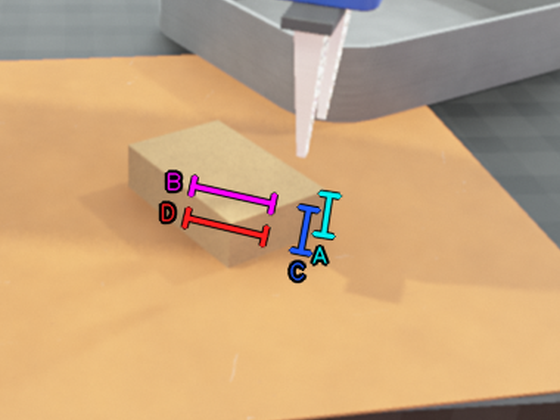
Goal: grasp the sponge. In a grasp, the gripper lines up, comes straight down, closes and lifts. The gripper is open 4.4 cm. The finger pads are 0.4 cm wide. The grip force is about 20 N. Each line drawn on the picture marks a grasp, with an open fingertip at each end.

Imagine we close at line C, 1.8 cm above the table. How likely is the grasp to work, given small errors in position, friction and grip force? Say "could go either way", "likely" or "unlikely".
unlikely
